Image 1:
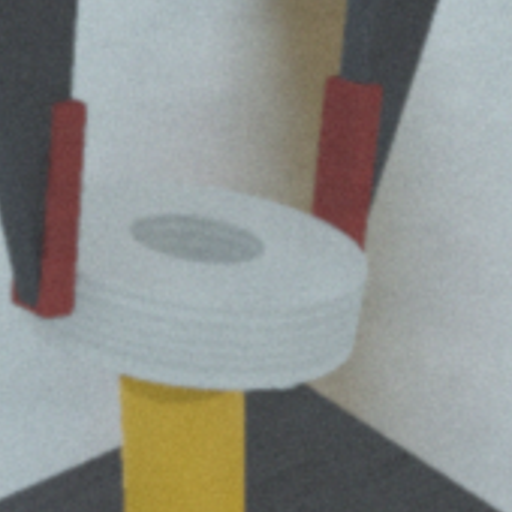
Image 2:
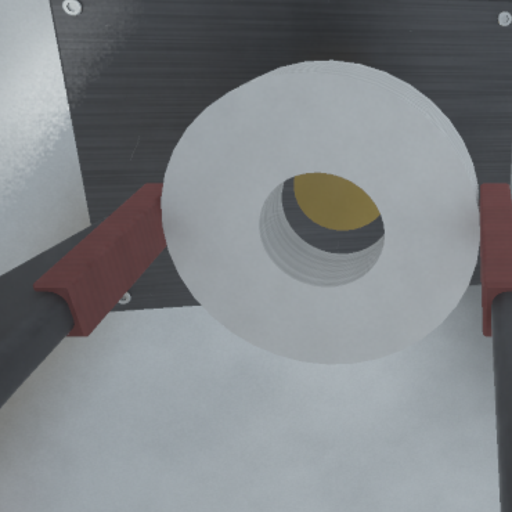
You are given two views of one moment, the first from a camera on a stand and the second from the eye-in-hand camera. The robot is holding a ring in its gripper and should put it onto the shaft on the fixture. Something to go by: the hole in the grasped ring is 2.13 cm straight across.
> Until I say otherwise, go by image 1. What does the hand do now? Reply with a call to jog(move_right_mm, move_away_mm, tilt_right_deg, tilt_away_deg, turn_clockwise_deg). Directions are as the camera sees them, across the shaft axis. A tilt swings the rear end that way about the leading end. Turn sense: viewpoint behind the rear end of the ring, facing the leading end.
jog(-1.0, -0.9, -10, -8, 0)
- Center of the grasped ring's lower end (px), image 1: (185, 315)
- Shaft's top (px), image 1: (180, 369)
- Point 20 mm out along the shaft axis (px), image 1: (177, 260)
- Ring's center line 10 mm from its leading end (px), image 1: (195, 257)
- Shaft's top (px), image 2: (344, 186)
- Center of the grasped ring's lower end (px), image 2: (337, 203)
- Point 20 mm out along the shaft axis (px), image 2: (347, 223)
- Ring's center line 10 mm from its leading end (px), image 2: (326, 224)
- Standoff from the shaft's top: 9.4 mm
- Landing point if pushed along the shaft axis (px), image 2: (337, 187)
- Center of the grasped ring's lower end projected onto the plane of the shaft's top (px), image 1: (187, 366)
